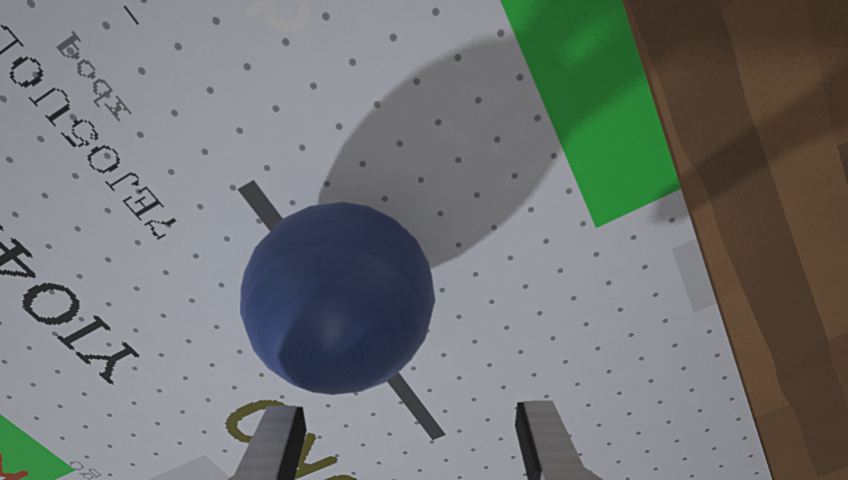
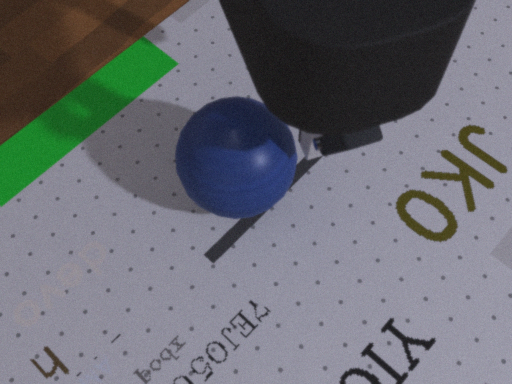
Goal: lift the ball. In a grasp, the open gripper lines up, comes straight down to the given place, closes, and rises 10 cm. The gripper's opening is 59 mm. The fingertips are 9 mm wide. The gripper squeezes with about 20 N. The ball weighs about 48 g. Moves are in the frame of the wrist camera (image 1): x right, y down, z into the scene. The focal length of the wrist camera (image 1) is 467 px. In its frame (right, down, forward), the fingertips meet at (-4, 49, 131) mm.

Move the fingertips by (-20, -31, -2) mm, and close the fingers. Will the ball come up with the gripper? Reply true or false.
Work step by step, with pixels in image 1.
Open fingertips: (231, 307) and (446, 303)
Their height above the table: 31 mm
Way in: clear.
The fingers overlap it by 22 mm from their tips.
Width at the pads: 51 mm
Once gripped, the pads press on it about 10° from head-on.
Weight: about 48 g
Center of mass: (340, 296), 0 mm horizontally from the middle of where it's gripped
The pads can hold that.
Answer: true

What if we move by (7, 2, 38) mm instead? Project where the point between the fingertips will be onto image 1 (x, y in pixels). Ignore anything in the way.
(432, 380)
